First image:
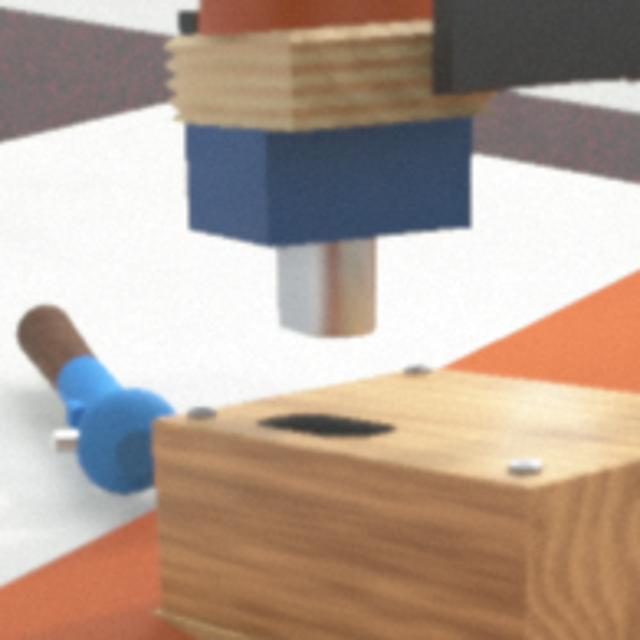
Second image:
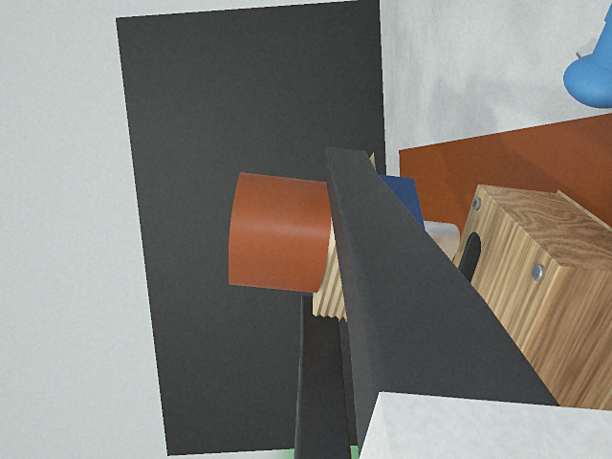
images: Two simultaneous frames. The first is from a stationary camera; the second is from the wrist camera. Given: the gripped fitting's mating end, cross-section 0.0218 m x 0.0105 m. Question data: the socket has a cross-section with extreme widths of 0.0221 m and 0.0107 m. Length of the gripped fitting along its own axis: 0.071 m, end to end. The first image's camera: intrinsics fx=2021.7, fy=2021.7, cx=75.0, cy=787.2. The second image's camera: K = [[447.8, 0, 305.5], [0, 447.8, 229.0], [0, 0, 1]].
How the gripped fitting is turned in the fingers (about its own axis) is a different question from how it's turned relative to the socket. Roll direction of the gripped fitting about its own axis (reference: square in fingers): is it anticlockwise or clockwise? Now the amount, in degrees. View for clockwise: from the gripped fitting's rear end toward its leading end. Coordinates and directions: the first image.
17 degrees clockwise
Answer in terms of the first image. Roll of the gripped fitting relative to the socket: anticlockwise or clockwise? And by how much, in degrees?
20 degrees clockwise
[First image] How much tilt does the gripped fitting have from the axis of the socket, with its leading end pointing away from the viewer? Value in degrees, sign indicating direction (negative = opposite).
0
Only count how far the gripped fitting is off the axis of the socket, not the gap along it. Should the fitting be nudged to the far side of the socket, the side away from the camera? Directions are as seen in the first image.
No
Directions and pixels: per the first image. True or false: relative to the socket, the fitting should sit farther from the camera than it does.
False
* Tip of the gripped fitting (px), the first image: (326, 330)
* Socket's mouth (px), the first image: (325, 425)
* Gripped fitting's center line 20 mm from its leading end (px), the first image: (323, 191)
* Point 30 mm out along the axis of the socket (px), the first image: (321, 214)
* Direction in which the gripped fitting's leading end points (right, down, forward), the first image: [0.06, 0.93, 0.35]
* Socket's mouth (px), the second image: (468, 263)
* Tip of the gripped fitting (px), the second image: (447, 251)
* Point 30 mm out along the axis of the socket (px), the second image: (387, 254)
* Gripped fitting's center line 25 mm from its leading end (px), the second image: (375, 243)
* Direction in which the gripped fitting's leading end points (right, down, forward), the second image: [0.99, 0.11, 0.07]
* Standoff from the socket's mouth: 12 mm
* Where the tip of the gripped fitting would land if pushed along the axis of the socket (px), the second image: (482, 255)
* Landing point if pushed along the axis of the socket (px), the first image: (328, 411)
